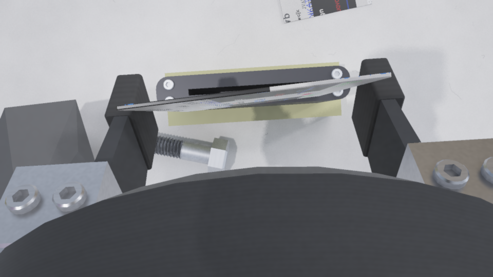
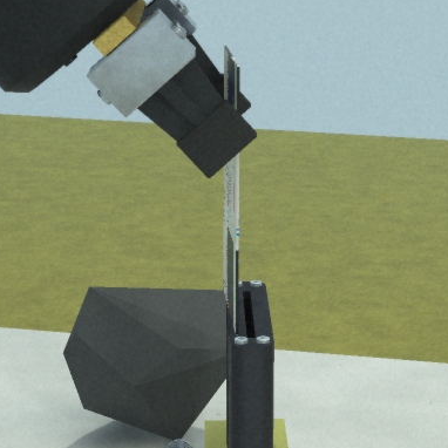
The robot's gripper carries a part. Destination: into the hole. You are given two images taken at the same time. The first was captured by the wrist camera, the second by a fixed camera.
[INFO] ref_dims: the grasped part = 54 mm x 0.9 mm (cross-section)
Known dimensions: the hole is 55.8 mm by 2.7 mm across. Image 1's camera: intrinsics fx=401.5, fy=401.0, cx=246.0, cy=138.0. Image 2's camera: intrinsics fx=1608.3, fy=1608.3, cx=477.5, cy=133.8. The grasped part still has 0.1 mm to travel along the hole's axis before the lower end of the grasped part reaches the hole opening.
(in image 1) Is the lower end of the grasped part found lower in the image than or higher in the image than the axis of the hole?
Lower
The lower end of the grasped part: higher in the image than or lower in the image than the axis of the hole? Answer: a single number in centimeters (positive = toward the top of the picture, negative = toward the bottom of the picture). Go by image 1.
-0.60
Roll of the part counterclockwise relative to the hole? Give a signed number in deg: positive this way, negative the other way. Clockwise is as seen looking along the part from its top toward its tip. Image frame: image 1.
3.3
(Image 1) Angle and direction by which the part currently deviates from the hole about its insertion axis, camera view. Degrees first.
3.3° counterclockwise
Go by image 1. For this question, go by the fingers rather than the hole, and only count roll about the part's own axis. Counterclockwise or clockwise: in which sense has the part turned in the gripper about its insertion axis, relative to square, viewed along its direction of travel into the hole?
Counterclockwise
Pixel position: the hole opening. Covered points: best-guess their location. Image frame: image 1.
(256, 88)
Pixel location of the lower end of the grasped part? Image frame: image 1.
(253, 102)
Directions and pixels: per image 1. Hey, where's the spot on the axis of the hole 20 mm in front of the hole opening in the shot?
(256, 84)
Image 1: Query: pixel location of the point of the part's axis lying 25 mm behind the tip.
(253, 101)
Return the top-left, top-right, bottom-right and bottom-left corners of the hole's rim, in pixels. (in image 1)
(188, 89), (324, 80), (325, 87), (188, 95)
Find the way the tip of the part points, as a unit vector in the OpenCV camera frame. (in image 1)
[0.02, -0.06, 1.00]
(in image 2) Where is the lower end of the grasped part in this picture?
(230, 311)
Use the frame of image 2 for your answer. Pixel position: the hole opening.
(248, 313)
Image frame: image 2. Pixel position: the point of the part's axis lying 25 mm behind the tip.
(230, 238)
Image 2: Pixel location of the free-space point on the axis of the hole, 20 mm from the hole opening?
(249, 254)
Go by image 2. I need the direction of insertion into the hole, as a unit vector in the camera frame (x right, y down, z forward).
[-0.03, 0.99, 0.17]
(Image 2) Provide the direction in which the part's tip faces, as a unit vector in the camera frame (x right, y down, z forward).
[-0.03, 0.99, 0.17]
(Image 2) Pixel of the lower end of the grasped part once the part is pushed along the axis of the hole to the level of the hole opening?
(230, 312)
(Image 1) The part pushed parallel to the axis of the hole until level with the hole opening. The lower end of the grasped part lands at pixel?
(253, 102)
